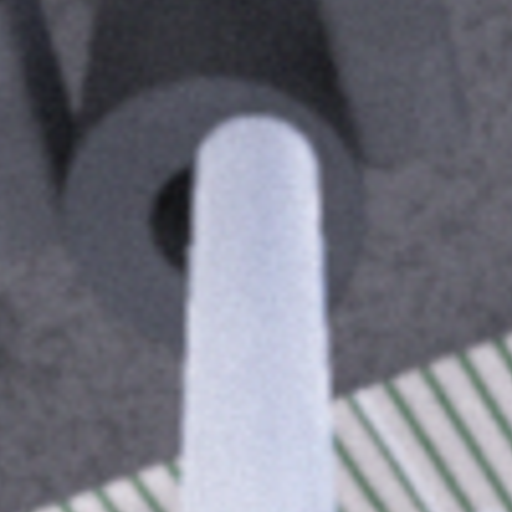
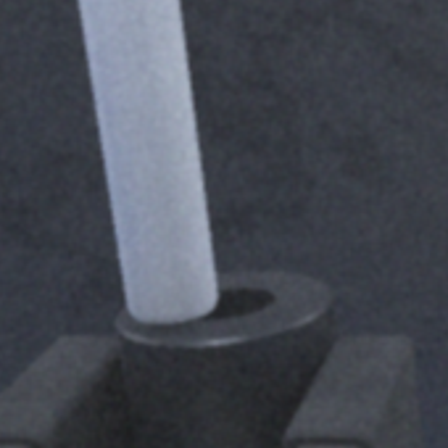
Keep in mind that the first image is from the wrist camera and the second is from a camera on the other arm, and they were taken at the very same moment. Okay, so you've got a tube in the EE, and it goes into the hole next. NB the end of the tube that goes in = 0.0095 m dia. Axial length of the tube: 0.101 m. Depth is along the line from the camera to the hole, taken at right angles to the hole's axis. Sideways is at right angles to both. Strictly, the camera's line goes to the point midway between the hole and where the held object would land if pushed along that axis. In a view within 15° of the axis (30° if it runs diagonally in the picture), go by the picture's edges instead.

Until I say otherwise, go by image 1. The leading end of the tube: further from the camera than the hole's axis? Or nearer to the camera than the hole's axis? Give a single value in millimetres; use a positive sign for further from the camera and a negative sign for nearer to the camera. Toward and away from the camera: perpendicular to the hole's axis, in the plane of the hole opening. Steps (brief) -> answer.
Image 1: tip at (255, 167), hole at (215, 222)
Image 2: tip at (174, 309), hole at (228, 303)
Let g be the gap along the axis, d the offset away from image 1's camera, and s the offset to the right in image 1
s ≈ 3.2 mm
In image 1 it looks -4.6 mm out along the axis: 0.41 g + 0.91 d - 0.02 s = -4.6
In image 2 it looks 0.1 mm out along the axis: 0.94 g + 0.25 d + 0.21 s = 0.1
Solving: g = 0.8 mm, d = -5.4 mm
=> -5.4
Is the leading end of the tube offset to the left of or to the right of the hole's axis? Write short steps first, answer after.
Tip at (255, 167), hole at (215, 222)
Gap along the axis ≈ 0.8 mm
Pushed straight in, it lands at (255, 163)
Its miss has a component of 39.5 px to the right
Scale that way ≈ 12.23 px/mm
Offset = 39.5 / 12.23 = 3.2 mm
=> Right
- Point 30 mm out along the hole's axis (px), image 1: (211, 397)
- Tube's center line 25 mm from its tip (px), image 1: (256, 305)
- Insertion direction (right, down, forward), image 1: [-0.08, -0.55, 0.83]
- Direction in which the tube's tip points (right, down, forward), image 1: [-0.08, -0.55, 0.83]
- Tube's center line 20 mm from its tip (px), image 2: (150, 143)
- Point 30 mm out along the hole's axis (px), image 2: (196, 56)
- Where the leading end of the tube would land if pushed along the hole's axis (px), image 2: (175, 315)
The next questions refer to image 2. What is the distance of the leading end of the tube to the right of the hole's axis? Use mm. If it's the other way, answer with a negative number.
-5.9
